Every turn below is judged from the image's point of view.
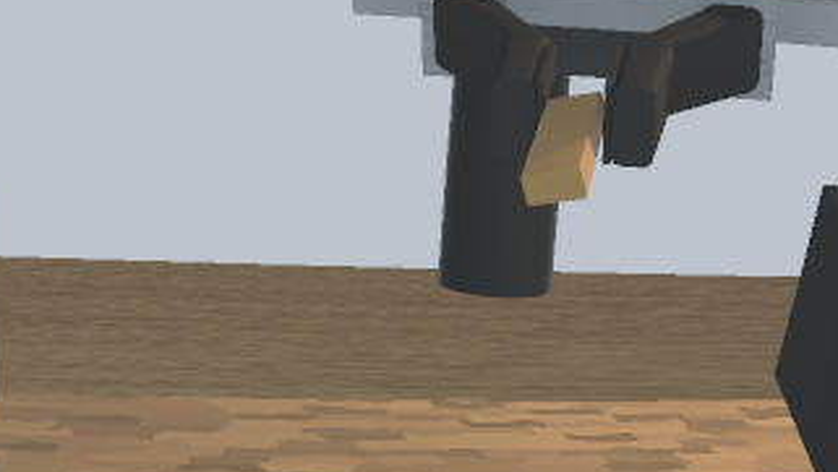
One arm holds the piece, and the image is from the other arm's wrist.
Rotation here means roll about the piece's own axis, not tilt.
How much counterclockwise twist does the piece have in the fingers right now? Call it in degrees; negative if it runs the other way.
14
